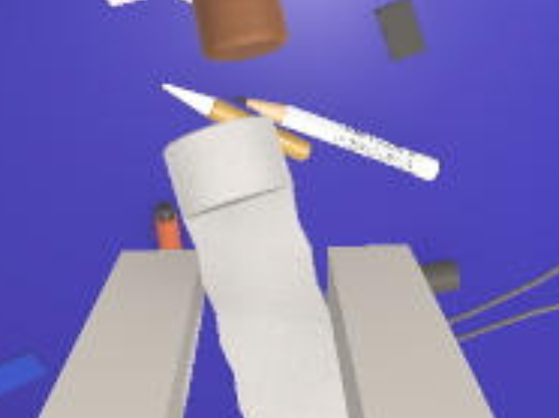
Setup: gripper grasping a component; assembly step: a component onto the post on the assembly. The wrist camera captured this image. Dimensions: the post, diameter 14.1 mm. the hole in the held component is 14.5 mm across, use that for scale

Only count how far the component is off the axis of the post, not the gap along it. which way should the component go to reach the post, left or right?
right

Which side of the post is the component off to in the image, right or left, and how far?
Left, 7.3 mm

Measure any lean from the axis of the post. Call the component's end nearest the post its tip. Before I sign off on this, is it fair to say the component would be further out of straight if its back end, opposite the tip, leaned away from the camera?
No

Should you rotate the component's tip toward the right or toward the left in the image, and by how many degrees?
Toward the right, 6°

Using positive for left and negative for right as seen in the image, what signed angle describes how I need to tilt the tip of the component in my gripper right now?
-6°
